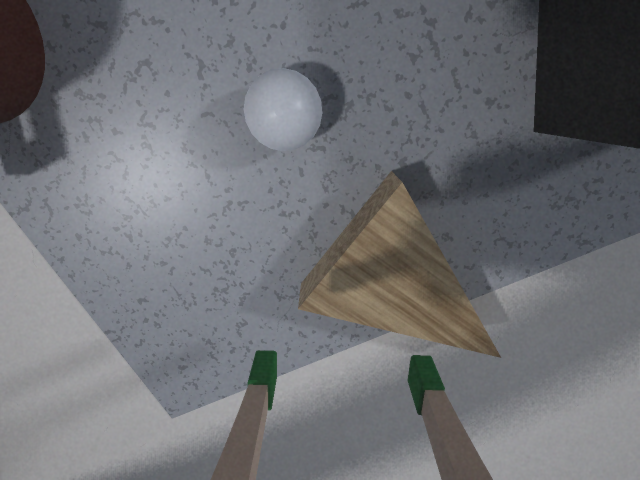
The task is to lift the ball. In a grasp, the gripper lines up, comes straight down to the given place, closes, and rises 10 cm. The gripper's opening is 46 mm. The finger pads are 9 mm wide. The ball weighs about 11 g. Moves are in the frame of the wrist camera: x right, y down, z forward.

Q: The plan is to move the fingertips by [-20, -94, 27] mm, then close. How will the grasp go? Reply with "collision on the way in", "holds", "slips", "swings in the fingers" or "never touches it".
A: holds

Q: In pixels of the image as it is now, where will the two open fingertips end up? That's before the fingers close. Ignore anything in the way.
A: [235, 118] and [345, 122]

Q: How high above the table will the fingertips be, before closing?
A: 17 mm

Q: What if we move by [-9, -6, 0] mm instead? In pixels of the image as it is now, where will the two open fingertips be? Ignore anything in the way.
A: [251, 347] and [383, 351]

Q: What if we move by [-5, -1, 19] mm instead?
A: [269, 346] and [383, 350]

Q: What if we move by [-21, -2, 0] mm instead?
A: [217, 359] and [348, 363]
